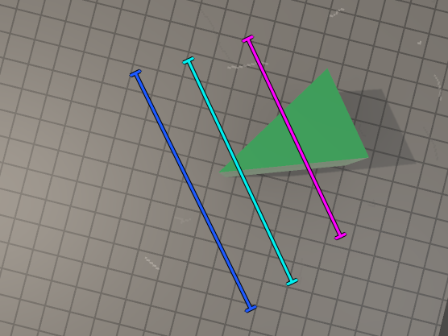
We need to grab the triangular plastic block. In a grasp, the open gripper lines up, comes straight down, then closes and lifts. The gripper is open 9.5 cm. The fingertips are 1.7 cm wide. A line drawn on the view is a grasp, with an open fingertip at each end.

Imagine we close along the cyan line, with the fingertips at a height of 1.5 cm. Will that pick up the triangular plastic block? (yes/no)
yes
